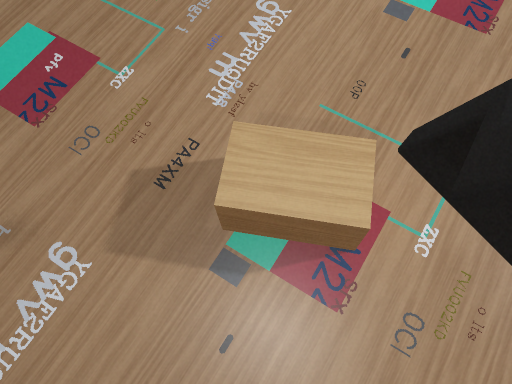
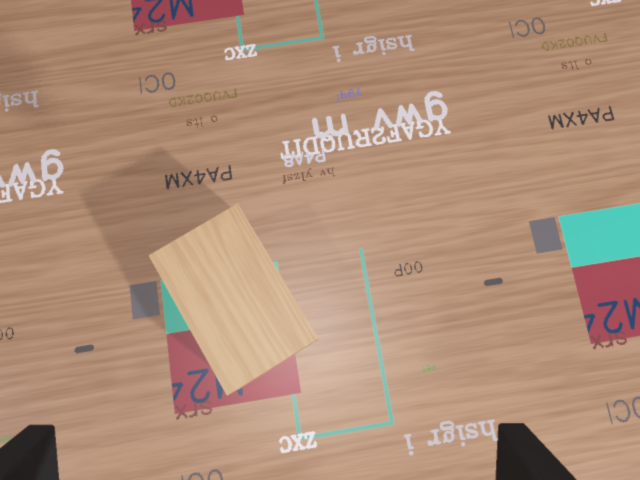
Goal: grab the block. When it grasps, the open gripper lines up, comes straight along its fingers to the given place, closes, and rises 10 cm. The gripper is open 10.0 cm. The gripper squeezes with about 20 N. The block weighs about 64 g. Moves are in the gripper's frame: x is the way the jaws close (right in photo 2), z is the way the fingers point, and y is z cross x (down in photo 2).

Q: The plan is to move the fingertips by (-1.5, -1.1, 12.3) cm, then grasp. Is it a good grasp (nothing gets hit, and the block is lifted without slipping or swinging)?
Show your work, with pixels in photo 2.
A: Open fingertips: (154, 290) and (376, 289)
Their height above the table: 2.2 cm
Way in: clear.
The fingers overlap it by 1.8 cm from their tips.
Width at the pads: 5.6 cm
Once gripped, the pads press on it head-on.
Weight: about 64 g
Center of mass: (238, 299)
The pads can hold that.
Answer: Yes.

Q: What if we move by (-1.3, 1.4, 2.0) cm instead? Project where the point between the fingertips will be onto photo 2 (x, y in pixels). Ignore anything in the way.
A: (235, 476)
